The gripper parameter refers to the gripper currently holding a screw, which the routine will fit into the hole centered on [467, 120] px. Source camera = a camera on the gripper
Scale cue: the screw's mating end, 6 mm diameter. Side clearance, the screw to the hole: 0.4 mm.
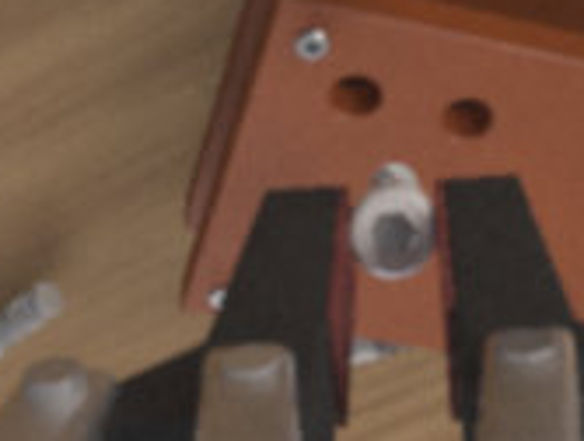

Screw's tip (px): (394,186)
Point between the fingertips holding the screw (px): (394,231)
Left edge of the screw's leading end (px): (370,189)
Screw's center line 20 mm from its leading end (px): (393,215)
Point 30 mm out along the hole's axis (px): (493,287)
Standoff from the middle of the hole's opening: 14.6 mm
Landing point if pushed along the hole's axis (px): (386,109)
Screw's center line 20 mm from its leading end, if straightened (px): (406,307)
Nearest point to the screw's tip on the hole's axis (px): (479,196)

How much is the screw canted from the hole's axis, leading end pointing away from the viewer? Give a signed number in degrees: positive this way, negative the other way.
+35

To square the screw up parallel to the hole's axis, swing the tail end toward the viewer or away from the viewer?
Away

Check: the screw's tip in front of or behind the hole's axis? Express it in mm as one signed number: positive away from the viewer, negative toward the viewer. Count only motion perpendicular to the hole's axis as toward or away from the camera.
-3.7

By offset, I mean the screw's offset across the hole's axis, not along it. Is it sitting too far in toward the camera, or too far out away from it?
Too far in toward the camera
